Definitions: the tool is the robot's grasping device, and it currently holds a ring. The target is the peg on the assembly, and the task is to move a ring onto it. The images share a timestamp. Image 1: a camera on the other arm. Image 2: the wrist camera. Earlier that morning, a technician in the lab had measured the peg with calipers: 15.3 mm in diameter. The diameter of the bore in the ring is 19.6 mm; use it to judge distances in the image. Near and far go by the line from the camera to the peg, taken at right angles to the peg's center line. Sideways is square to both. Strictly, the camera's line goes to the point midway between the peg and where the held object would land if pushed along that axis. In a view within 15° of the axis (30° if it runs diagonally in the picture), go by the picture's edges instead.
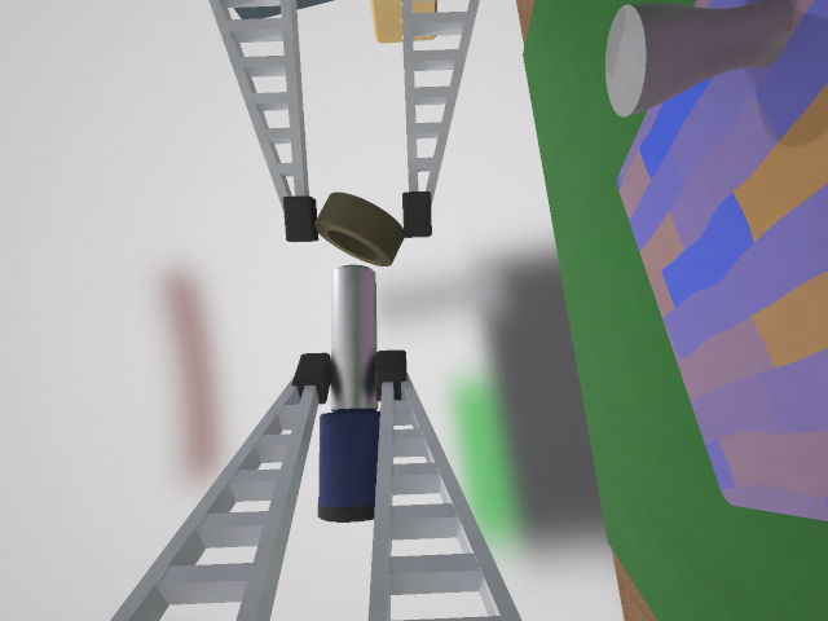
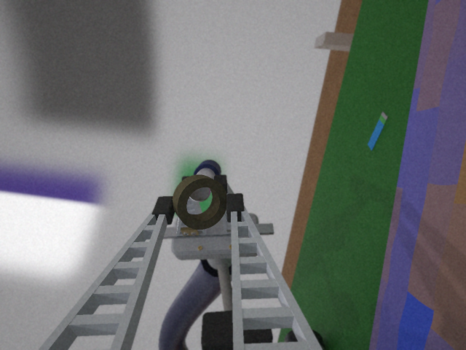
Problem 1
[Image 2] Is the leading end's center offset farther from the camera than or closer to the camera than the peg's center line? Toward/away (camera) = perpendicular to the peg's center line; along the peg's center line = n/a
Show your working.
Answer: Image 2: leading end at x=197, y=198, peg at x=198, y=190
Image 1: leading end at x=352, y=245, peg at x=353, y=271
Let g be the gap along the axis, d the offset away from image 2's camera, and s the offset to the right in image 2
s ≈ 1.5 mm
In image 2 it looks 4.6 mm out along the axis: 0.27 g + 0.96 d - 0.02 s = 4.6
In image 1 it looks 8.9 mm out along the axis: 0.94 g + 0.27 d + 0.21 s = 8.9
Solving: g = 8.4 mm, d = 2.5 mm
So: Farther

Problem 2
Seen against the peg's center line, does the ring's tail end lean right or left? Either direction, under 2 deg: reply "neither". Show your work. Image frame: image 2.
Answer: Leading end at x=197, y=198
10 mm back along its center line: x=202, y=203
If it were straight, that would be at x=194, y=203
The difference has a component of 7.4 px right
At about 1.79 px/mm, that's 7.4 / 1.79 = 4.1 mm
Its tail end leans asin(4.1 / 10) = 24° that way, so its leading end points left
So: Right

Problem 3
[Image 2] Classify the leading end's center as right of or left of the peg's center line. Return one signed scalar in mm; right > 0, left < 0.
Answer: 1.5
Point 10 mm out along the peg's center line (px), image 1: x=353, y=244
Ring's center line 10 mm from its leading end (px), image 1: x=365, y=221
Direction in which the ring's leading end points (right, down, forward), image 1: [-0.42, 0.89, -0.18]
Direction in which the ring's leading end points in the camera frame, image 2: [-0.46, -0.18, 0.87]
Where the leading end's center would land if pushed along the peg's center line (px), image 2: x=198, y=195
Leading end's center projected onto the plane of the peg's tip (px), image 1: x=353, y=268
